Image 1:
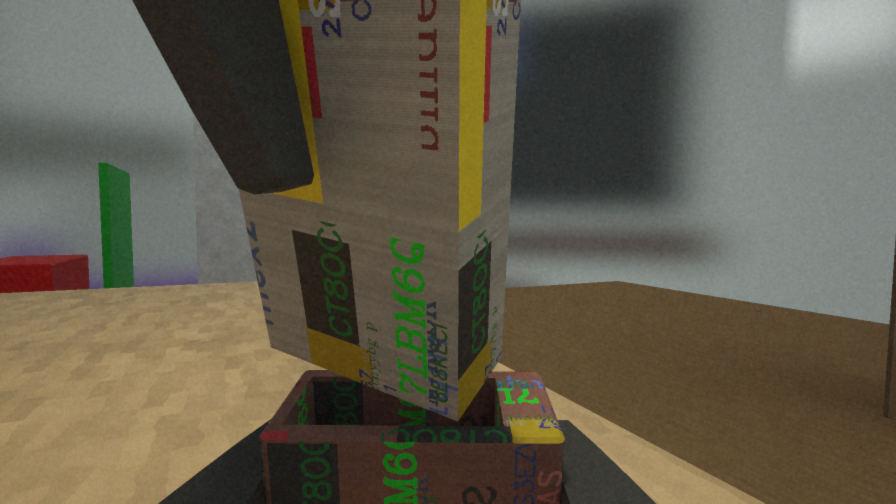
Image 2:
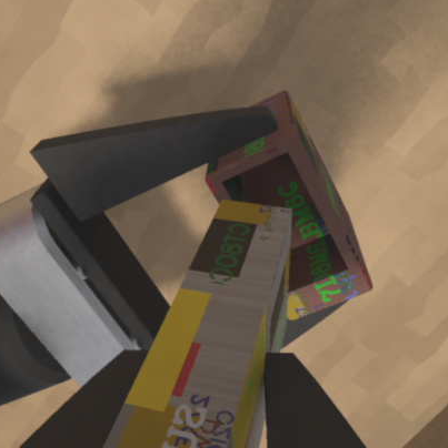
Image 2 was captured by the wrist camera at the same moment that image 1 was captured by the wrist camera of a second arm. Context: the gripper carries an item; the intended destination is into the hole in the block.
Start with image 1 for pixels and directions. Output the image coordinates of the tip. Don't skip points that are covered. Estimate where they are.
[384, 355]

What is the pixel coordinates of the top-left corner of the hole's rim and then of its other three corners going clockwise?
[312, 376], [495, 377], [504, 426], [281, 424]

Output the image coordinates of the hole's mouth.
[398, 398]

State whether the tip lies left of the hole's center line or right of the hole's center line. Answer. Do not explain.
Left

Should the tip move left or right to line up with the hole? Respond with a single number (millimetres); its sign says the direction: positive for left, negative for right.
-2.8

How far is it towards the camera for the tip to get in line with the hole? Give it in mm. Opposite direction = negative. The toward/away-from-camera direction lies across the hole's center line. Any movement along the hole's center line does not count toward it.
-9.5

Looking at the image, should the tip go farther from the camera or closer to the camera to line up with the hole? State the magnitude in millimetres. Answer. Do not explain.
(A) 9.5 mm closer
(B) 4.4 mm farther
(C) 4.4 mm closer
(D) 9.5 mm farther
D

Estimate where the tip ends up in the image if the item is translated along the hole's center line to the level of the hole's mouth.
[386, 422]

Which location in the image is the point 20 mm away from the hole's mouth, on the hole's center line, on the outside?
[397, 314]

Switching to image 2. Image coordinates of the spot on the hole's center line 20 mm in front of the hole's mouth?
[291, 265]

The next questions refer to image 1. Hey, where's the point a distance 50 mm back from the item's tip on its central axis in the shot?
[364, 94]

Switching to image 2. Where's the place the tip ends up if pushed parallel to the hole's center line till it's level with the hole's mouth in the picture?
[256, 235]

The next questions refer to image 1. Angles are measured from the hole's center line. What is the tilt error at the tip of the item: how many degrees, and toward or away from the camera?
14° away from the camera

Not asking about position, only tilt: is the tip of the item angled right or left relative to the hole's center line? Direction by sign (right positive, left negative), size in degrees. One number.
2

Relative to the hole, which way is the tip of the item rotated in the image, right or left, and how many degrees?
Right, 2 degrees

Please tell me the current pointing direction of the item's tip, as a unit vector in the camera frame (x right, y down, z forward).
[0.01, 0.90, 0.43]

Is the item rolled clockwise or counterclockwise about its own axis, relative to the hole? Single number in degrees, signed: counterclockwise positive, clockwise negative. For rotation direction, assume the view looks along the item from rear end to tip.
-27

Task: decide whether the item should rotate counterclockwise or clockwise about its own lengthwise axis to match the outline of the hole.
Counterclockwise

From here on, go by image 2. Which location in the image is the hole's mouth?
[287, 227]

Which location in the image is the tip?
[256, 263]

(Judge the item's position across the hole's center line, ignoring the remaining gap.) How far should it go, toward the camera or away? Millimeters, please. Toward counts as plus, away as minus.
+2.4 mm

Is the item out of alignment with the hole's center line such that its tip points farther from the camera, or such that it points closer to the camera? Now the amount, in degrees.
Closer, 5°

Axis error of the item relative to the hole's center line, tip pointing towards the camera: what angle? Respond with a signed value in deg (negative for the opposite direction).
5
